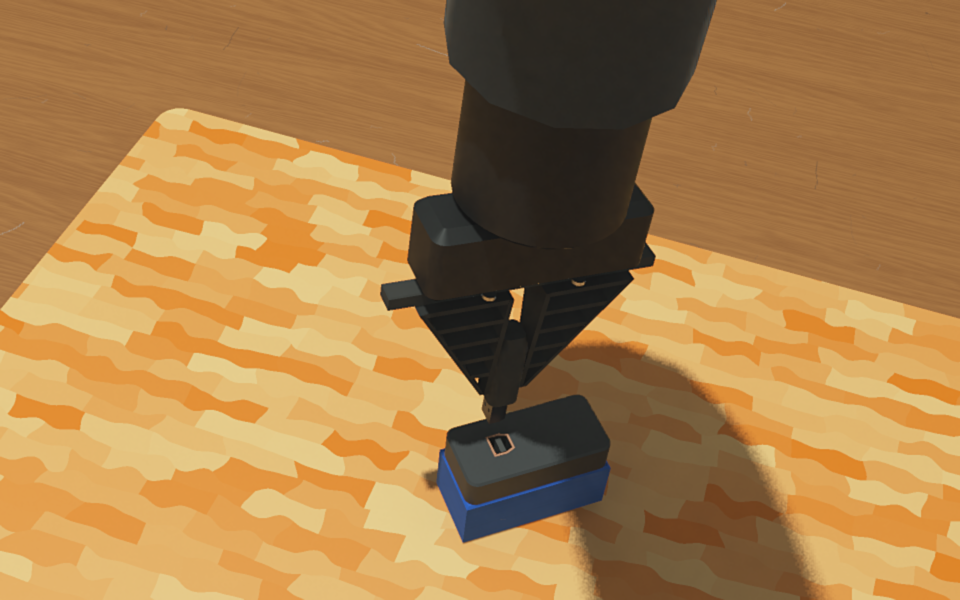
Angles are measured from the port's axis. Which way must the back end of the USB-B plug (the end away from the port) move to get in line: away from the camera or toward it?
Toward it

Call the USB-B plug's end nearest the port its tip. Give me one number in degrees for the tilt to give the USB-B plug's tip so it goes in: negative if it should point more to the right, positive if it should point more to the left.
-2°

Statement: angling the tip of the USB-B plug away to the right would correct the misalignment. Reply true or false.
true

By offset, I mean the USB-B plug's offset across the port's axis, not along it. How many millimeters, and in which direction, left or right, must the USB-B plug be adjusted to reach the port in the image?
4.5 mm, right

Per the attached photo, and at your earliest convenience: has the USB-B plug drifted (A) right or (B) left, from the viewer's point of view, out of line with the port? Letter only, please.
B

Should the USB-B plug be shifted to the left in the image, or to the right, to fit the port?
It should be shifted to the right.

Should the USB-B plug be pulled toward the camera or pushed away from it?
pulled
